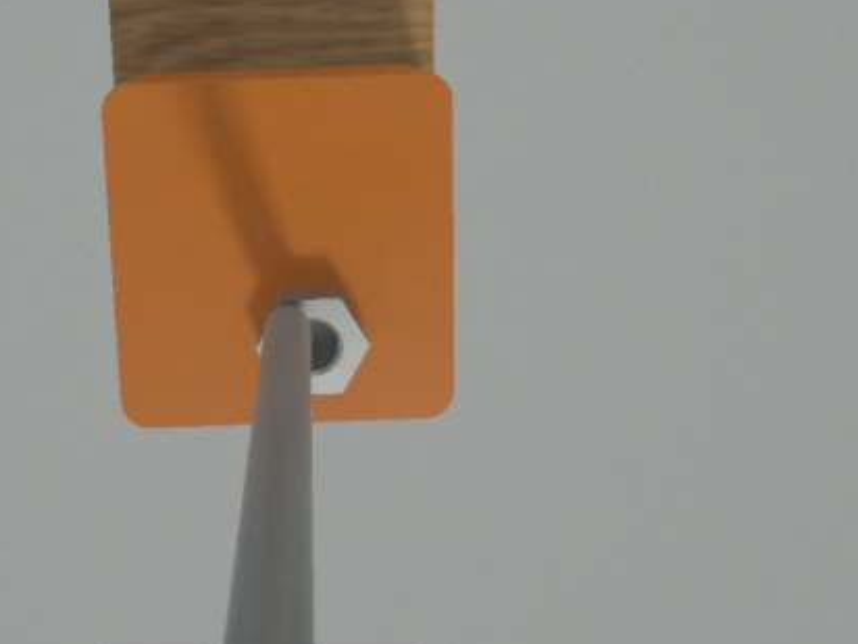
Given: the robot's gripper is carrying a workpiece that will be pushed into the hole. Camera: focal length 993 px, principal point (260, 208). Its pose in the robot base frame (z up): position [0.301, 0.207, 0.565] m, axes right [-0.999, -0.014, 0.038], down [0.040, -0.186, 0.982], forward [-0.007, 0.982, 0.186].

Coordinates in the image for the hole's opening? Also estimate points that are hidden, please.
(312, 347)
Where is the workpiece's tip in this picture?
(287, 327)
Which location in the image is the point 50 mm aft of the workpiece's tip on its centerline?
(280, 456)
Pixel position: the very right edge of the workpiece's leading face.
(310, 325)
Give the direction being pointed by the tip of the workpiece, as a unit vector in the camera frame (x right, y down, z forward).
[0.05, -0.20, 0.98]
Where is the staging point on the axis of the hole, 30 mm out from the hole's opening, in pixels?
(323, 413)
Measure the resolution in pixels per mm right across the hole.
5.6
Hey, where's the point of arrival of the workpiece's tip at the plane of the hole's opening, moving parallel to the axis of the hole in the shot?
(287, 321)
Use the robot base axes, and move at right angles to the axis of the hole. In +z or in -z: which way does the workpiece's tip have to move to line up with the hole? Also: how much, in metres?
+z, 0.0050 m
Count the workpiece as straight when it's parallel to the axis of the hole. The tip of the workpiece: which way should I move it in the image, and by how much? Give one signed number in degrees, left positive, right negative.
3°
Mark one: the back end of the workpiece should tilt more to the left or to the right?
right
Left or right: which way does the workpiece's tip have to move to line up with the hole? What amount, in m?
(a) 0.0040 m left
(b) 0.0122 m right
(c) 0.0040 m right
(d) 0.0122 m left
c
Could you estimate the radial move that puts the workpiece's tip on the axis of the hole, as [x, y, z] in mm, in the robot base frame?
[-4.4, -0.1, 5.0]
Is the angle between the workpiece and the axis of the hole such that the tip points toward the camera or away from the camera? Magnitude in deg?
0 deg
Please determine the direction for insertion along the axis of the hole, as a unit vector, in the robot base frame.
[-0.01, 1.00, 0.00]
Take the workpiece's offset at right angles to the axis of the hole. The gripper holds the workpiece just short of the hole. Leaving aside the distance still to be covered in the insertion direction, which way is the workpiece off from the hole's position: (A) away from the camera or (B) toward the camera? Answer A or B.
B
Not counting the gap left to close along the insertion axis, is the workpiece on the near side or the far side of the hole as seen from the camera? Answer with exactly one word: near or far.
near
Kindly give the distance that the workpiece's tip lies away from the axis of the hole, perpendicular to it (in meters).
0.0067 m
